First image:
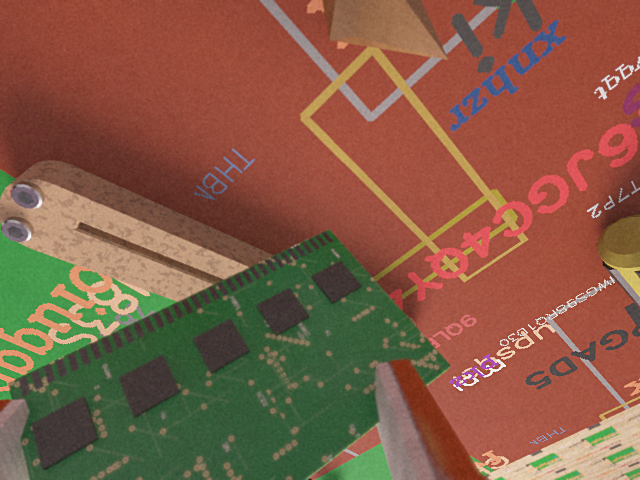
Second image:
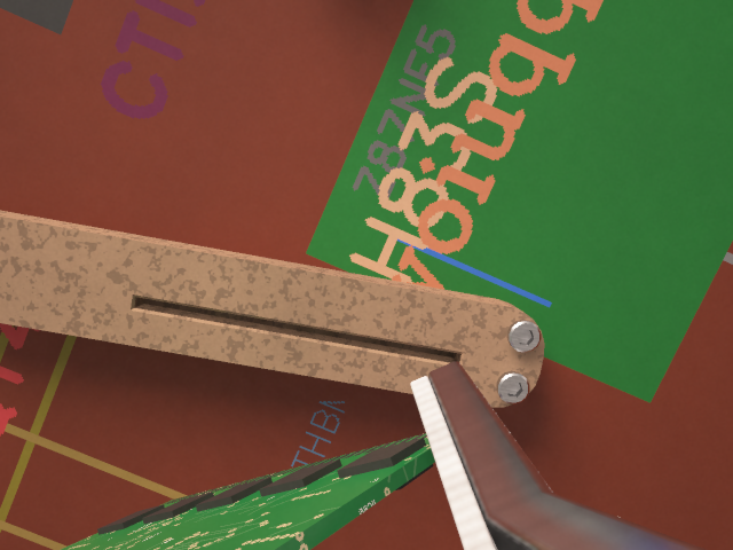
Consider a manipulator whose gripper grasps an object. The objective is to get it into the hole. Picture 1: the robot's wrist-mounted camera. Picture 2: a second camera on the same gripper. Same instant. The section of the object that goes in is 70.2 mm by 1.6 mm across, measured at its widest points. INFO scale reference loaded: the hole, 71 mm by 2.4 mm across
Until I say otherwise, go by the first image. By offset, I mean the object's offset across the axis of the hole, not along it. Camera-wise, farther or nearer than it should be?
Nearer
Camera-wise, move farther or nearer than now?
Farther
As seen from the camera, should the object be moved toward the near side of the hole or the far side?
far
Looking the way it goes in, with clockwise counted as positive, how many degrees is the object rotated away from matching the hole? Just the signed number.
-34.3
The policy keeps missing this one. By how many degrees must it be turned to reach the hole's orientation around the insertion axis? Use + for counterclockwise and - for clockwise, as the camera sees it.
-34.3°
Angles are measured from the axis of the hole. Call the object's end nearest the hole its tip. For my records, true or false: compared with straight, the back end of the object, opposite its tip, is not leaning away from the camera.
False
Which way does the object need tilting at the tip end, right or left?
Right
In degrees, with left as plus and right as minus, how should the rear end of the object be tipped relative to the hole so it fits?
+33.9°
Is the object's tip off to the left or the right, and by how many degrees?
The left, 33.9°
